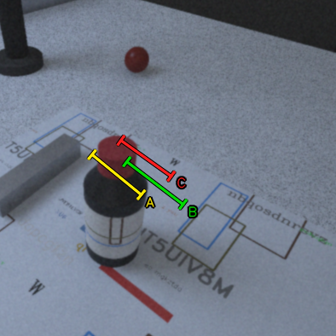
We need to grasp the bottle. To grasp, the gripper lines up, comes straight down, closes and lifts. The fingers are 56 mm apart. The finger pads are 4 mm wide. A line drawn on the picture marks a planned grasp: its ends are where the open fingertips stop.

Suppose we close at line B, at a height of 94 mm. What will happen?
A finger hits the bottle on the way in.
